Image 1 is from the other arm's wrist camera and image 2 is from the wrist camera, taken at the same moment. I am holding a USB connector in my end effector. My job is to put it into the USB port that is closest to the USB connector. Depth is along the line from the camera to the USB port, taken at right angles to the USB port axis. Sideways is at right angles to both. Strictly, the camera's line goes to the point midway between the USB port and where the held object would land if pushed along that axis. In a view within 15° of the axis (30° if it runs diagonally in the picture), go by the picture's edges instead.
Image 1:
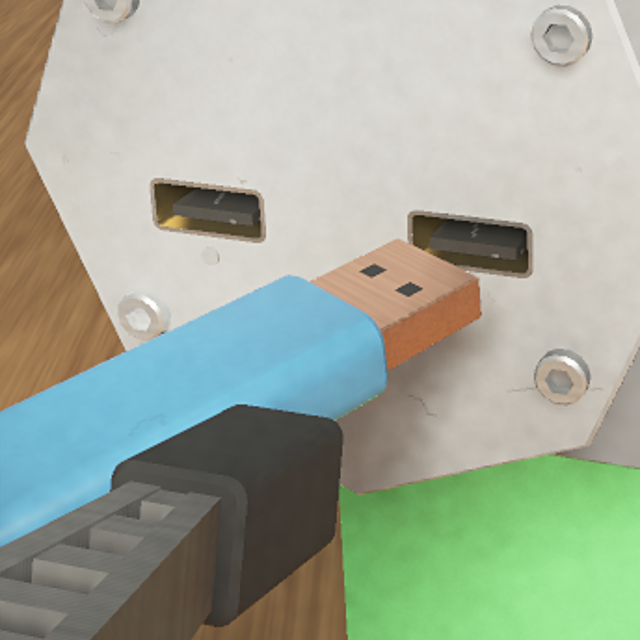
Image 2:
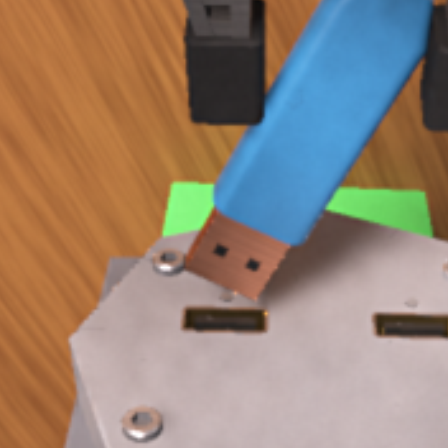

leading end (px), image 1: [439, 276]
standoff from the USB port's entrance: 8.9 mm
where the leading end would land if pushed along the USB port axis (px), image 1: [474, 237]
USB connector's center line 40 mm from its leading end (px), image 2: [354, 56]
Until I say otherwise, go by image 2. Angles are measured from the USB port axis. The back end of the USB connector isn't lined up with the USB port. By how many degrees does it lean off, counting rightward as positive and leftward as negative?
+27°
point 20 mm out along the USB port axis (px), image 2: [223, 214]
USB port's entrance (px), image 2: [224, 319]
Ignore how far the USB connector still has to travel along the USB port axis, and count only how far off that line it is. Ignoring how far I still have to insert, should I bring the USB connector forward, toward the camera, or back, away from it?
I should bring it back.
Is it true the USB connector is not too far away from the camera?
Yes
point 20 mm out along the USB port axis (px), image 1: [385, 338]
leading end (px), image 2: [220, 278]
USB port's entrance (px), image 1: [469, 243]
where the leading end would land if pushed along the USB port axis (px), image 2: [221, 323]
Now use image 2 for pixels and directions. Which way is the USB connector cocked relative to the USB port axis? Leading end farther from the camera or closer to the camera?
closer
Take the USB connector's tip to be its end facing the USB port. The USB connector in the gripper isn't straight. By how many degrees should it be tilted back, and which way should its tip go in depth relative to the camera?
3°, tip away from the camera
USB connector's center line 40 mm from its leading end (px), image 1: [26, 495]
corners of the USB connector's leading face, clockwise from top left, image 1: [398, 236], [480, 276], [483, 317], [402, 275]
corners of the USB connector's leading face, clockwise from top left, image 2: [185, 254], [256, 285], [255, 302], [183, 270]
